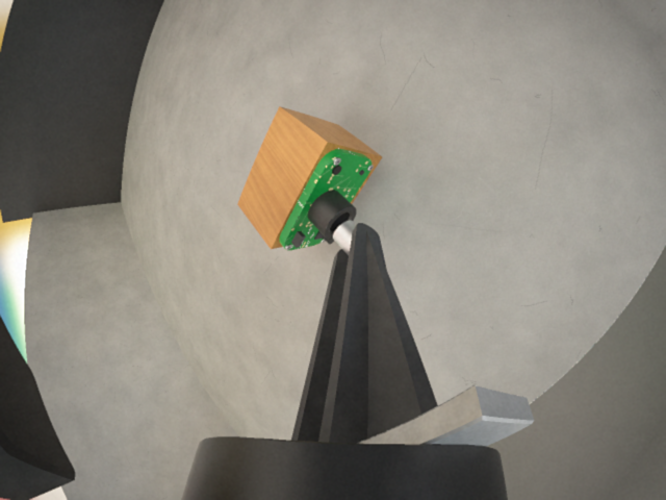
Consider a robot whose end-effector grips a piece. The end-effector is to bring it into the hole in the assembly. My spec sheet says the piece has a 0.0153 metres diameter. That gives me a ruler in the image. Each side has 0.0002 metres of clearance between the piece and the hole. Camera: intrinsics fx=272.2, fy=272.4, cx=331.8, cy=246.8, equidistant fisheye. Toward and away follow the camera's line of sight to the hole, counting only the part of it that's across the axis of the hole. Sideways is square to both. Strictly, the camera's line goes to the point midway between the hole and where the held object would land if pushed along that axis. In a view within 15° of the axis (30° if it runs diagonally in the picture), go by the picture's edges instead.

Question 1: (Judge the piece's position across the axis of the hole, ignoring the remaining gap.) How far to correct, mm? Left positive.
-2 mm
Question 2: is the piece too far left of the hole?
yes
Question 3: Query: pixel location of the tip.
(343, 230)
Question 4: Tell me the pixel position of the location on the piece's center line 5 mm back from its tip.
(348, 236)
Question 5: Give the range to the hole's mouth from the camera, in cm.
16.5 cm
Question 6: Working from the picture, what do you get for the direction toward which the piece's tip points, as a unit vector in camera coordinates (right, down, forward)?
[-0.60, -0.69, 0.40]
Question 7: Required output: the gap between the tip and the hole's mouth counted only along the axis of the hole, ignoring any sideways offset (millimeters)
6 mm
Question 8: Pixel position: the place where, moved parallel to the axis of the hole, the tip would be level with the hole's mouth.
(336, 223)
